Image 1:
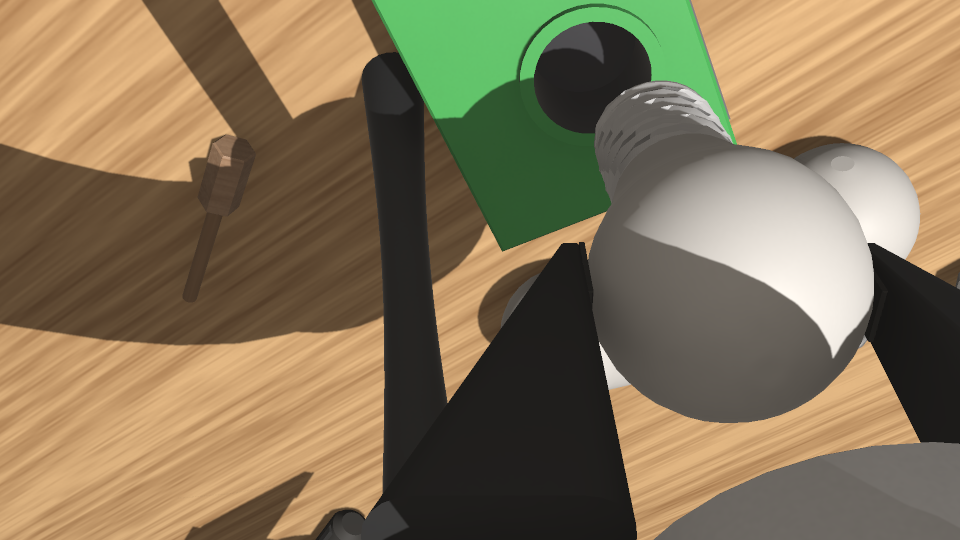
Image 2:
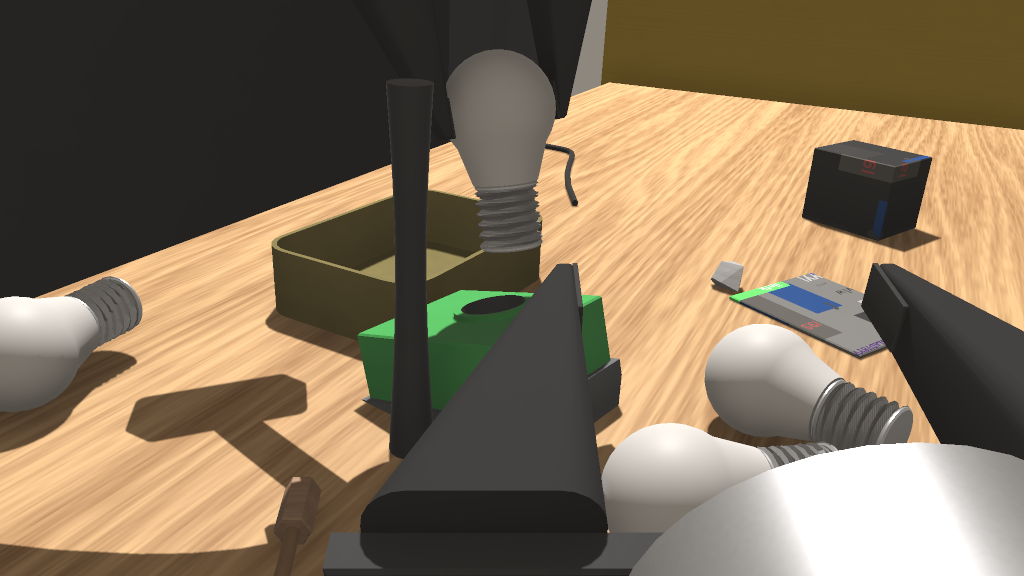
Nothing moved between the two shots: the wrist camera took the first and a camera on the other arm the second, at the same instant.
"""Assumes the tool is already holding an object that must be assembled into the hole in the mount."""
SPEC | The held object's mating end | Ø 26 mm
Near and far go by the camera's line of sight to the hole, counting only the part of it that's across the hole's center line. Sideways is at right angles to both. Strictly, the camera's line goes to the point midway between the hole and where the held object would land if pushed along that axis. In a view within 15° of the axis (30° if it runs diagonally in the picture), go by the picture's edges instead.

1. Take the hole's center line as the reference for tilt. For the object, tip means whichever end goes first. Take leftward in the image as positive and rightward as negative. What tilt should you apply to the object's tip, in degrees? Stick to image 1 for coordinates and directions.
-3°
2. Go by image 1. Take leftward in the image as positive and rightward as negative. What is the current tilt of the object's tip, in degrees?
3°
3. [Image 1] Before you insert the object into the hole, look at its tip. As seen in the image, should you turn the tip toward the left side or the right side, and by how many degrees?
The right side, 3 degrees
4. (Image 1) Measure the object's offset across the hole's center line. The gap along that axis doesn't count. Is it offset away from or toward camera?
Away
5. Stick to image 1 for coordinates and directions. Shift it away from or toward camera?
Toward
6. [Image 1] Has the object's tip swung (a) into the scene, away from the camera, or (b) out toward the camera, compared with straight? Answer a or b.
b
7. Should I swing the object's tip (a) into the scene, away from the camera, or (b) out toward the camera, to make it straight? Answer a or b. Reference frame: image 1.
a
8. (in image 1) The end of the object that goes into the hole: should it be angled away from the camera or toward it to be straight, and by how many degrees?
Away from the camera, 3°
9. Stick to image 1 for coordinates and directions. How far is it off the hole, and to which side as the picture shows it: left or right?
9 mm to the right
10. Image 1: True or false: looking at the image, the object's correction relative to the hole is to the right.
False
